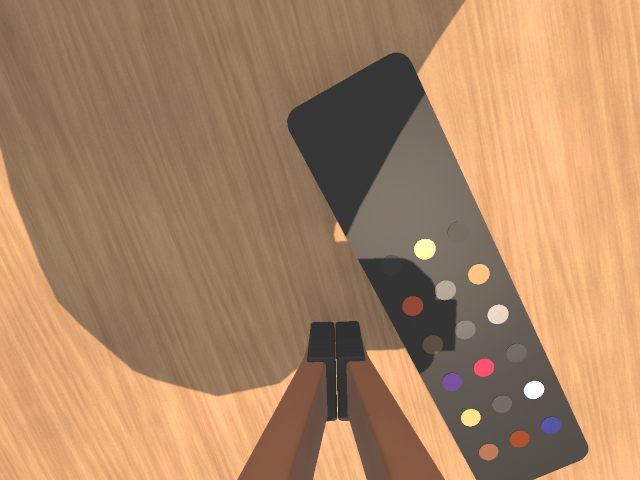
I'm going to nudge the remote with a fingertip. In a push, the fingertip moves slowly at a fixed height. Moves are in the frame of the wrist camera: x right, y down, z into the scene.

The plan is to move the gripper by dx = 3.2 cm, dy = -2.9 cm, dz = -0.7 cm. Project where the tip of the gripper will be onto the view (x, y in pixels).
[428, 269]

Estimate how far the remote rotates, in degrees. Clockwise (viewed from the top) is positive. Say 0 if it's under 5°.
22
